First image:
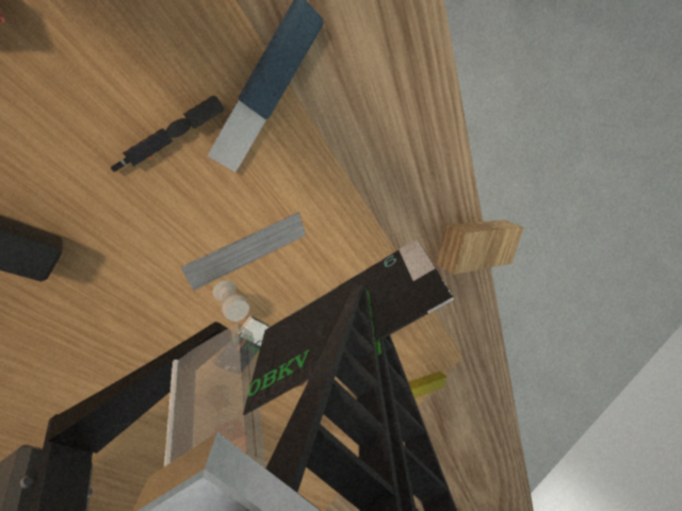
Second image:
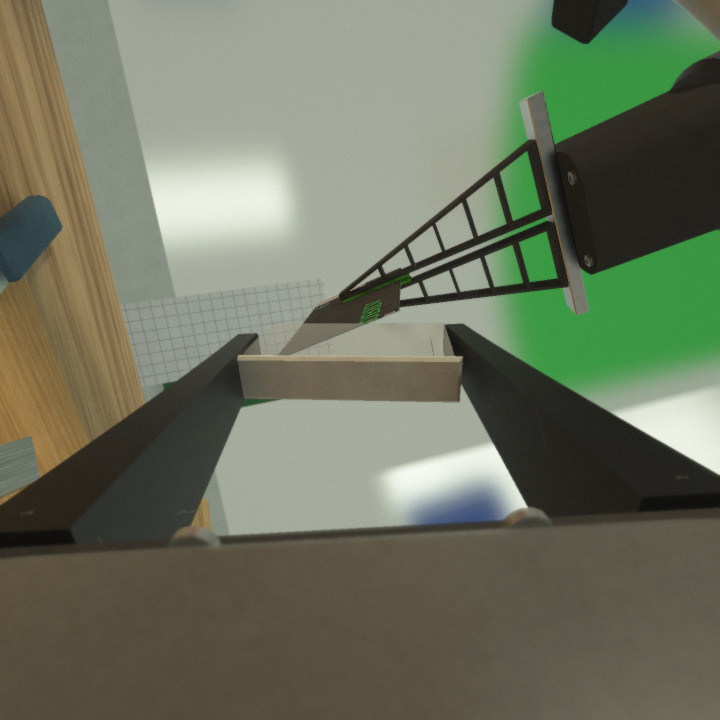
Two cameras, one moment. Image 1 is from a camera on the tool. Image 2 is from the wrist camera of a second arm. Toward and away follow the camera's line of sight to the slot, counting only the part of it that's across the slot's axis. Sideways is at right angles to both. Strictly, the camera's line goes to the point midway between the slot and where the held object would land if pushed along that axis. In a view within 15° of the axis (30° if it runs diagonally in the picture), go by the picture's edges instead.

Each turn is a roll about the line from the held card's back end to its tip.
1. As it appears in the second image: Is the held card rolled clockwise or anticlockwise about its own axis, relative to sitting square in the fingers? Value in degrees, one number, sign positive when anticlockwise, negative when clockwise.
-0.1

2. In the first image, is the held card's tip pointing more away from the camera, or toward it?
away
